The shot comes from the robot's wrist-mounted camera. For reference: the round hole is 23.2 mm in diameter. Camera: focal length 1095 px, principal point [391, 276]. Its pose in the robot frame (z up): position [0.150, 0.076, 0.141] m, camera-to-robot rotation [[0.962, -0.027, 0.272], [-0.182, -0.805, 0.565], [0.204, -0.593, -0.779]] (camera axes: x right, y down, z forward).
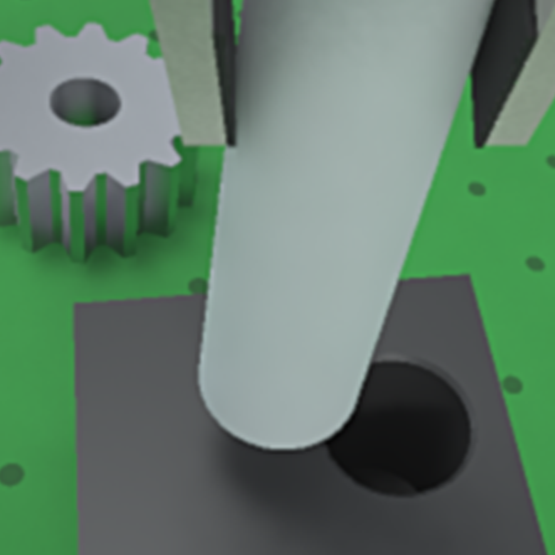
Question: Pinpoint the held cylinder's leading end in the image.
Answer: [279, 377]

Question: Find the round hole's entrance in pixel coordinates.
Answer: [397, 422]

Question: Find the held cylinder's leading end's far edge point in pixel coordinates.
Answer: [294, 314]

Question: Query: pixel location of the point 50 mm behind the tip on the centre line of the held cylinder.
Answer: [337, 125]

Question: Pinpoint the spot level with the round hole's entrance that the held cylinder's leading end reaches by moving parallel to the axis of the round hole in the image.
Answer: [274, 428]

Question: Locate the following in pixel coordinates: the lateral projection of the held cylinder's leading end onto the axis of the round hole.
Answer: [411, 371]

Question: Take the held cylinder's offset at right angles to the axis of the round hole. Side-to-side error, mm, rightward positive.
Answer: -18.0 mm

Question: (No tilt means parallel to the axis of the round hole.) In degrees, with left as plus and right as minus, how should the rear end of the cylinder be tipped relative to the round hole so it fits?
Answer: +4°

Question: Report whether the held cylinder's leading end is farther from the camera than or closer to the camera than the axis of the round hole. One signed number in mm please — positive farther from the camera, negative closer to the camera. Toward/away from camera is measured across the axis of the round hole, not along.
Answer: -4.8

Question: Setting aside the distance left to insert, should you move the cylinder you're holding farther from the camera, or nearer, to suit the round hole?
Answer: Farther

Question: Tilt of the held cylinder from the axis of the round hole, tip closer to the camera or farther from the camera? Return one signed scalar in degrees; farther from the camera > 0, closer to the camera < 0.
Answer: -1

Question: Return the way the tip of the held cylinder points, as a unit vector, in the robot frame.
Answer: [0.01, 0.00, -1.00]

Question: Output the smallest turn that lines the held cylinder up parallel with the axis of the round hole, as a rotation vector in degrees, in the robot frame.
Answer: [0, -4, 0]

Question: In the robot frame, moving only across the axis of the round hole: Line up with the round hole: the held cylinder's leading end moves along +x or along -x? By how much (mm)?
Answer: +x, 18.5 mm
